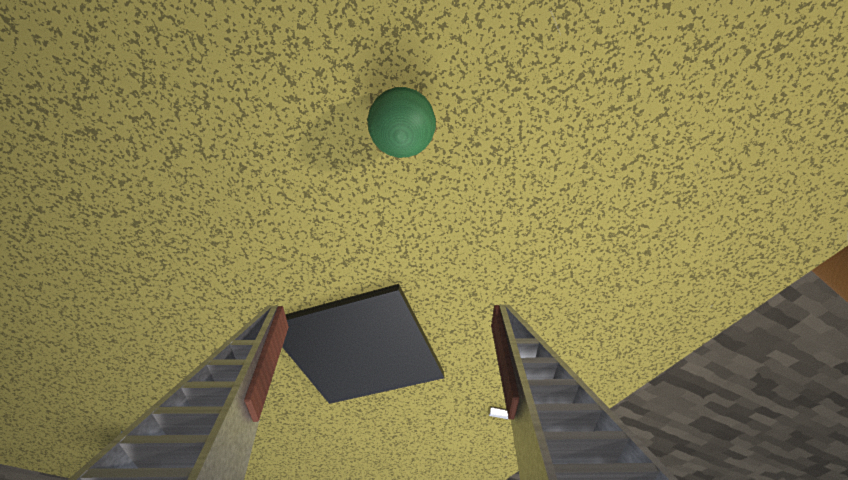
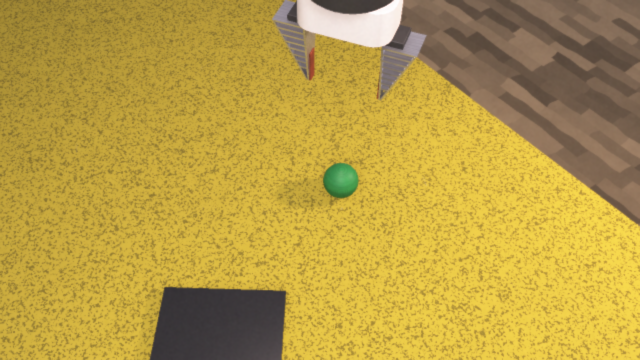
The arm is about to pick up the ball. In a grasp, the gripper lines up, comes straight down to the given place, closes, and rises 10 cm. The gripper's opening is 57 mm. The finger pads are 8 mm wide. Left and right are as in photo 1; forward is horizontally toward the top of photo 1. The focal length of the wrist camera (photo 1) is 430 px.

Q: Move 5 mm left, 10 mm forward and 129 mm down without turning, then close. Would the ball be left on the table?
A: No.

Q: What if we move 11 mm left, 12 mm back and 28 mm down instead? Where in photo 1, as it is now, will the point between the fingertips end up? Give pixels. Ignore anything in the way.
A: [364, 281]

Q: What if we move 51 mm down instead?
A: [396, 215]

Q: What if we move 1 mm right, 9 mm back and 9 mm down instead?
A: [395, 315]

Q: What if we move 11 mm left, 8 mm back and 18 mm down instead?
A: [359, 292]
